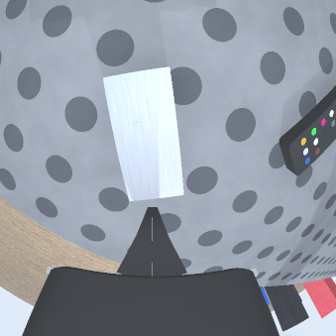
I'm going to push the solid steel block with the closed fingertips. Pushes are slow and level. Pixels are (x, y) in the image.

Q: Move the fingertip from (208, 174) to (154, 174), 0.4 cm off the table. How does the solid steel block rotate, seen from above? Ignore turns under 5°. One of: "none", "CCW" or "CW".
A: CW
